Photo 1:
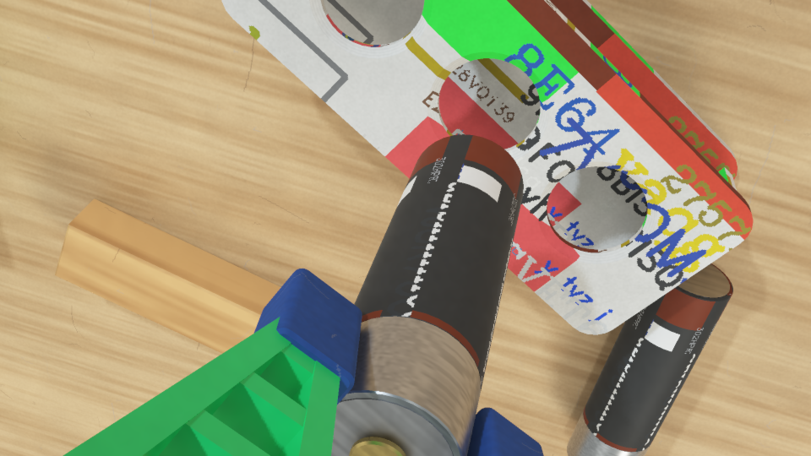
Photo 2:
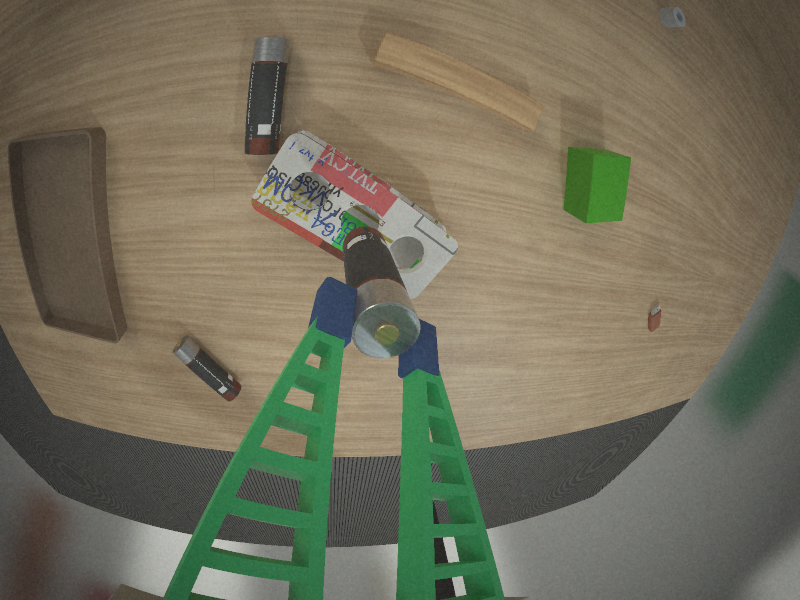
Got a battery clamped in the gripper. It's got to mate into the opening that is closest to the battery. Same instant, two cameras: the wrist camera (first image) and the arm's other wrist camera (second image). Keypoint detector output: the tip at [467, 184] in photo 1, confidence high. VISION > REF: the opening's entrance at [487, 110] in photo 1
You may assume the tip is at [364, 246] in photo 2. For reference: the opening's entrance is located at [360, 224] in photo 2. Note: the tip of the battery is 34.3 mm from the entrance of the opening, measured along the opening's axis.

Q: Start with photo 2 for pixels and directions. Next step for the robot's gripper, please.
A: It's lined up and straight, so push it straight in.
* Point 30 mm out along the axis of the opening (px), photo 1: [471, 171]
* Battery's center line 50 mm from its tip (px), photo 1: [412, 353]
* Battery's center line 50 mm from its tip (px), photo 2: [377, 298]
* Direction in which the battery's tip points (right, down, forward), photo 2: [-0.17, -0.52, 0.83]
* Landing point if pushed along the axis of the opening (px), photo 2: [360, 223]
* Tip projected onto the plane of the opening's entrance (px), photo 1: [487, 112]
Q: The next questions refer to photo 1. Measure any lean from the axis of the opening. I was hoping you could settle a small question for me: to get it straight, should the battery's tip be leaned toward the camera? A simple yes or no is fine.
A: No
